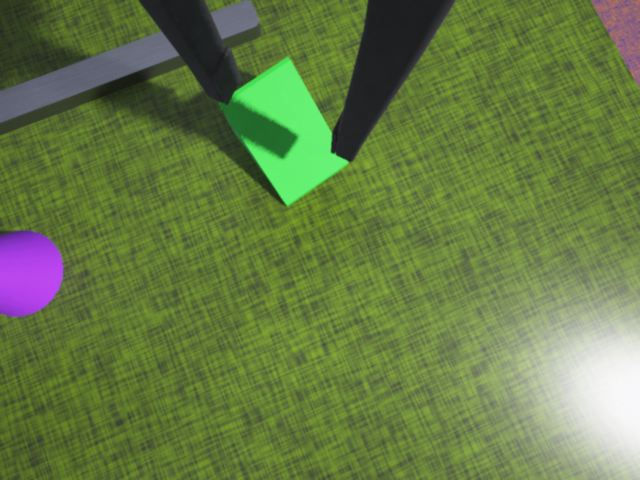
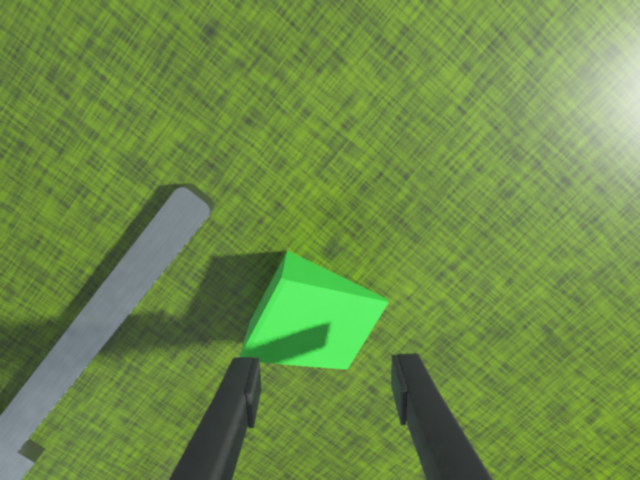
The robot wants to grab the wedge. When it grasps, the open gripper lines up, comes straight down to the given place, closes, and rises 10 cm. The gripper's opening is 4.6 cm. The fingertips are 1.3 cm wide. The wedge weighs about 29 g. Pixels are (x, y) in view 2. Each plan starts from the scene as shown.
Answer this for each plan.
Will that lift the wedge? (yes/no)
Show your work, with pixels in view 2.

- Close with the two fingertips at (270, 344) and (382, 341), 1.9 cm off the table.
Way in: a finger hits the wedge at (251, 345).
Answer: no

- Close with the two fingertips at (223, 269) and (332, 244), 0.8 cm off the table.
Way in: clear.
The fingers overlap it by 2.3 cm from their tips.
They only catch its edge, so the first finger pushes it aside.
Answer: no
